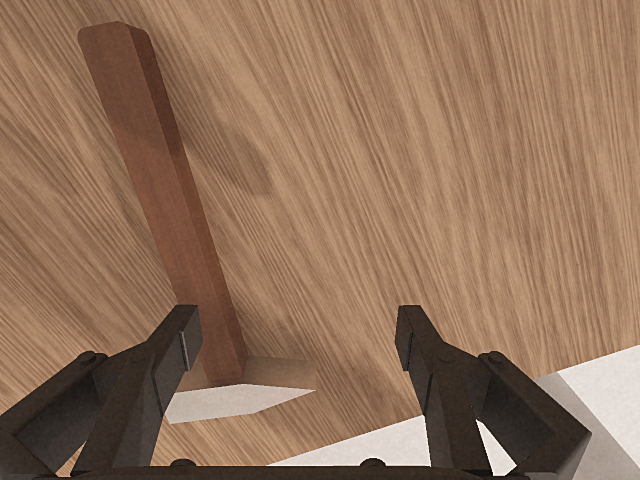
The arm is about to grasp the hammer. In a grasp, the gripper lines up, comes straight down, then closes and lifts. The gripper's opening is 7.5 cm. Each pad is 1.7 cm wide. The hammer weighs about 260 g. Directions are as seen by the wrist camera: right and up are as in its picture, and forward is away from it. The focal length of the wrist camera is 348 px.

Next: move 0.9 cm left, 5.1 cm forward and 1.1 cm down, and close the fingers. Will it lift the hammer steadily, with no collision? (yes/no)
no

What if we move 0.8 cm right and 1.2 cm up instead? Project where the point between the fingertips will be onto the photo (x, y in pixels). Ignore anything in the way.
(318, 291)

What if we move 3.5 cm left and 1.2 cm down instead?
(207, 356)

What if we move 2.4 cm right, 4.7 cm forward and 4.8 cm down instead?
(351, 394)

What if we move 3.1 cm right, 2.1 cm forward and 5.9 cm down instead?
(370, 443)
